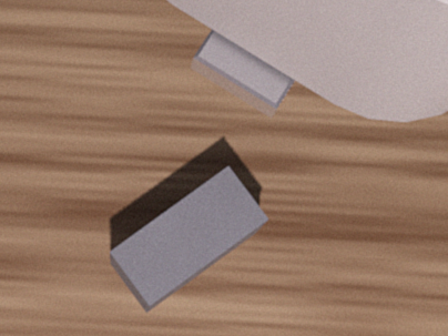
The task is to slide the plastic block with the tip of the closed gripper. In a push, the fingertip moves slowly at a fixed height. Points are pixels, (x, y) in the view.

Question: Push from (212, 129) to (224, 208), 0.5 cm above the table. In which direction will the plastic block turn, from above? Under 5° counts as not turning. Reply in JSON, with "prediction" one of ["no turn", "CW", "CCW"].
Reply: {"prediction": "CW"}
